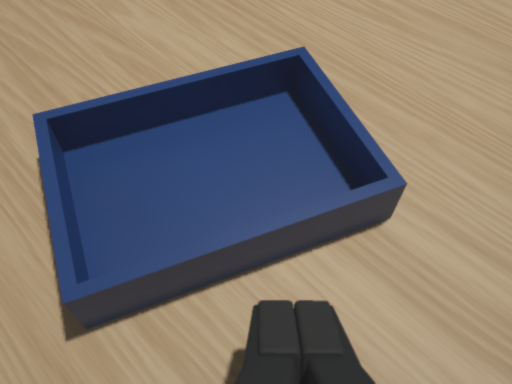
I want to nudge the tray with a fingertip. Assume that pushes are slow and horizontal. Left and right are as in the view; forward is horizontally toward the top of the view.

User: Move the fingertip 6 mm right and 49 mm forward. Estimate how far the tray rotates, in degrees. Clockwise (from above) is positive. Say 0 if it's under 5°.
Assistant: -19
